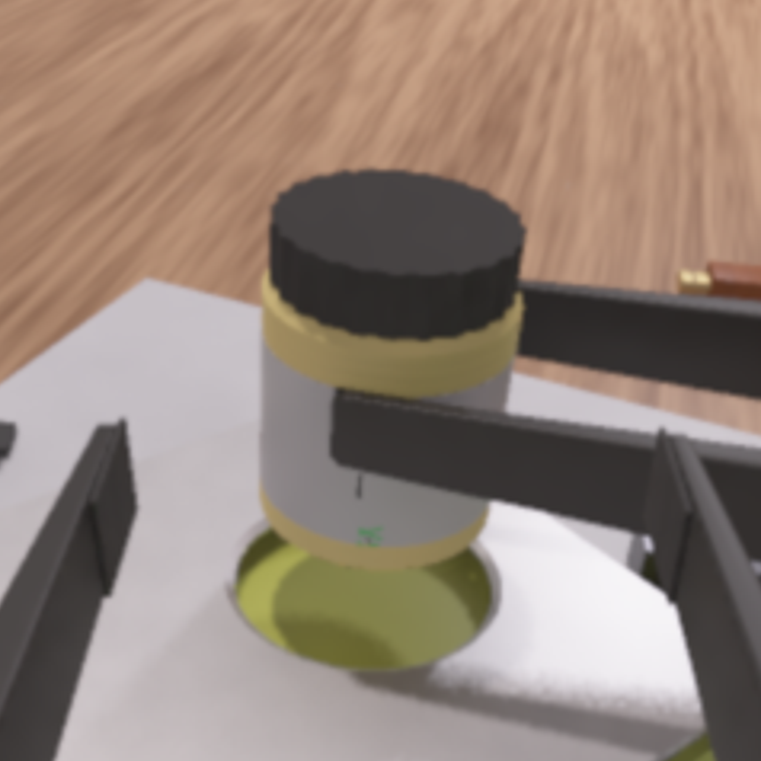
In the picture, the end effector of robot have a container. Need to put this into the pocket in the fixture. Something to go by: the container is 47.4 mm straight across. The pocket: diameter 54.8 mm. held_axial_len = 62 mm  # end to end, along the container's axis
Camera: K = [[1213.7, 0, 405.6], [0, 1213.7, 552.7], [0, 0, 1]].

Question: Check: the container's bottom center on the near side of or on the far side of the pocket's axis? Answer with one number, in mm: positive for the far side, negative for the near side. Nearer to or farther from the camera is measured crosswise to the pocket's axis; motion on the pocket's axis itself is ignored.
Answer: 4
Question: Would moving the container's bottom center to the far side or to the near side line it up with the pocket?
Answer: near side
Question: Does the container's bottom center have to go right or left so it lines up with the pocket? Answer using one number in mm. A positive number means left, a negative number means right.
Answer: 1
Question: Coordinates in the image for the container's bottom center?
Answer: [374, 504]
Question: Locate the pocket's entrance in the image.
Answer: [364, 575]
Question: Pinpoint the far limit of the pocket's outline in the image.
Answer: [370, 501]
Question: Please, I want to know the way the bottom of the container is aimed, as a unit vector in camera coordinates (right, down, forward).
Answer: [-0.08, 0.78, 0.62]
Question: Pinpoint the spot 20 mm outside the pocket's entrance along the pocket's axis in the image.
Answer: [370, 498]
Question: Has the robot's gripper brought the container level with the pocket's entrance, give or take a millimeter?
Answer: no
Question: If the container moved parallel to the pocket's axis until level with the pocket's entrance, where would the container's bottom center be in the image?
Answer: [369, 563]
